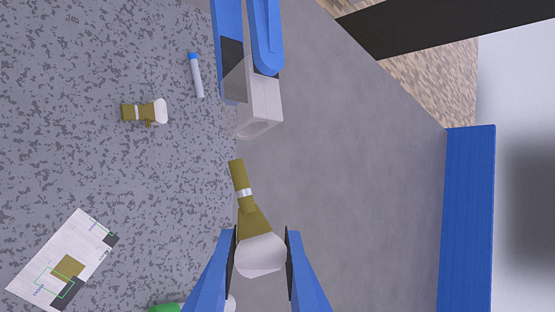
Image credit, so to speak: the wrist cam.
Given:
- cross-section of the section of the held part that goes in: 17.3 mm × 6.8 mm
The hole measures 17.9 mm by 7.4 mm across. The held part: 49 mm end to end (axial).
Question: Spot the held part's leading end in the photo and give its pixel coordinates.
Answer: [235, 162]
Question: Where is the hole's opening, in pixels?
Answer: [252, 129]
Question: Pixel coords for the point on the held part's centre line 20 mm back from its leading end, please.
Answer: [247, 205]
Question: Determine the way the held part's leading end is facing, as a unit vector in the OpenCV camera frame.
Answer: [-0.27, -0.96, 0.12]
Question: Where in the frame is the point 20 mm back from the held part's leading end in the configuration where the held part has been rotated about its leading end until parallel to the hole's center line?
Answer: [238, 206]
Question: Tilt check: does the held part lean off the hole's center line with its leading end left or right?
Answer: left
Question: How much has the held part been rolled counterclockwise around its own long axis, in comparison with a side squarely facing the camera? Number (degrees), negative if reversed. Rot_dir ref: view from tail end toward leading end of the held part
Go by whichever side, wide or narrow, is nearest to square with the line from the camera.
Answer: -1.1
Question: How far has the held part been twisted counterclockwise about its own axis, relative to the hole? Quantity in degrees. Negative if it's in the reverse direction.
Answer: +31.3
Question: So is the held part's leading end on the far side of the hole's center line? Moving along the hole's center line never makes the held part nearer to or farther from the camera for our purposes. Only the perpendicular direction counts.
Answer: yes
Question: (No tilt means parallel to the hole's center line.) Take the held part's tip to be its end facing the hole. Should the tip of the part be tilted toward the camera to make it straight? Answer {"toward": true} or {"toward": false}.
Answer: {"toward": false}
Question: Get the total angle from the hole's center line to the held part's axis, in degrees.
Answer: 13.3
